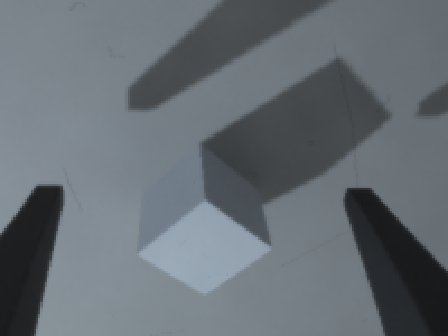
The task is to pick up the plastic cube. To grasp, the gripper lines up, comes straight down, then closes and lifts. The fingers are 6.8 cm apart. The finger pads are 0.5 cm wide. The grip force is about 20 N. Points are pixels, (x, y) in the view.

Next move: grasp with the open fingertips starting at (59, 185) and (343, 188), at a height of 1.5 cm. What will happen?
It slips out as the fingers close.
